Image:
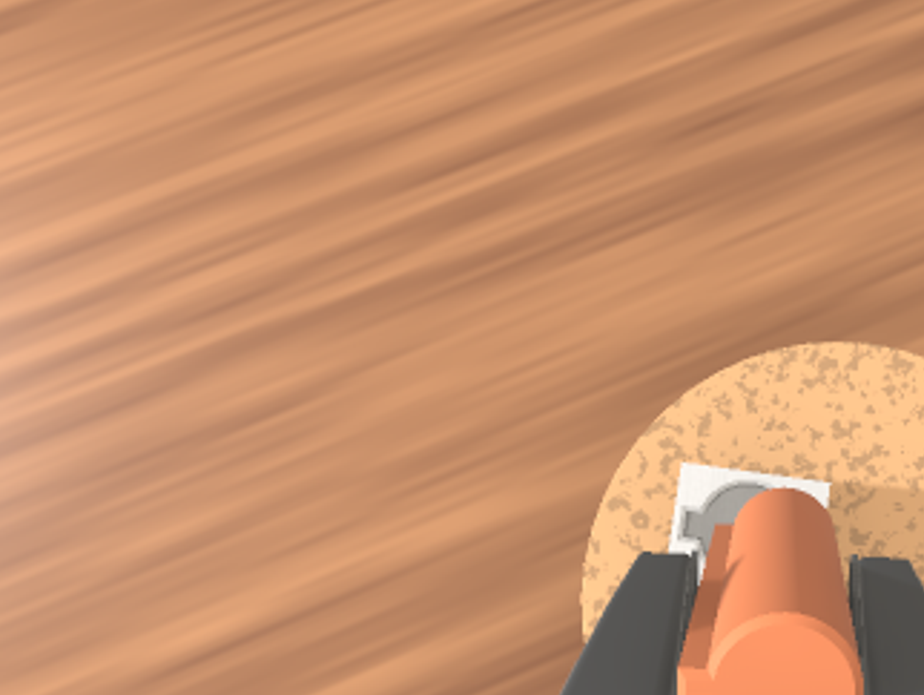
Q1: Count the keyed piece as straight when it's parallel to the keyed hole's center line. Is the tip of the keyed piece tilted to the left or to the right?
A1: The tip is tilted to the right.
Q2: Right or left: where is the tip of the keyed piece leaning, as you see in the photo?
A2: right
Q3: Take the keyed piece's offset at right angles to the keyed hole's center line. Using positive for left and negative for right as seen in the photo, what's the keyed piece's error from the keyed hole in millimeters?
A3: -6 mm
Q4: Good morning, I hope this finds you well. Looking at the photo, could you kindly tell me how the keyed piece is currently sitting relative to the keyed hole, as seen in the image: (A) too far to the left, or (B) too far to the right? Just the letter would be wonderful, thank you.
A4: B
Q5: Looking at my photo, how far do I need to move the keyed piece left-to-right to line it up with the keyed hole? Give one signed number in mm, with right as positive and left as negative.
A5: -6 mm
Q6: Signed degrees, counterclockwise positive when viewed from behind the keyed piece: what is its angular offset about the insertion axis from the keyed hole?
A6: +6
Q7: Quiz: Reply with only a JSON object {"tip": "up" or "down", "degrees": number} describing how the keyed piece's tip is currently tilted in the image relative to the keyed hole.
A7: {"tip": "up", "degrees": 13}
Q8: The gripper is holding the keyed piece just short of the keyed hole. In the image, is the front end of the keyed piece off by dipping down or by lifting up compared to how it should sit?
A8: up
